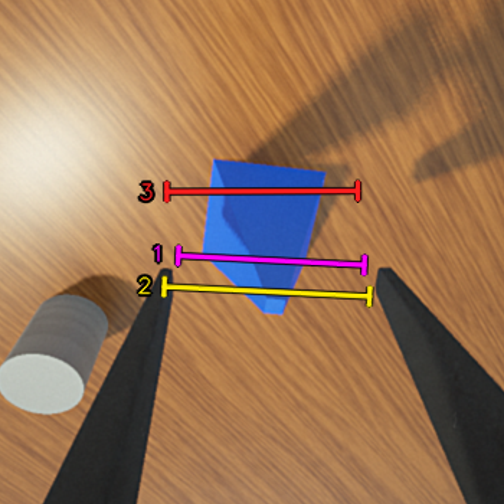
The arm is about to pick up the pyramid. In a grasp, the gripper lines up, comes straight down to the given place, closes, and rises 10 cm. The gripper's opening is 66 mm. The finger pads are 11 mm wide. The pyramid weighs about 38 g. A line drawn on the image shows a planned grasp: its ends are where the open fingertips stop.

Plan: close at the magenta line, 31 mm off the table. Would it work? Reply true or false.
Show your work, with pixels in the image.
Open fingertips: (178, 255) and (364, 265)
Way in: clear.
The fingers overlap it by 18 mm from their tips.
Width at the pads: 20 mm
Once gripped, the pads press on it about 25° from head-on.
Weight: about 38 g
Center of mass: (264, 234), 2 mm horizontally from the middle of where it's gripped
The pads can hold that.
Answer: true
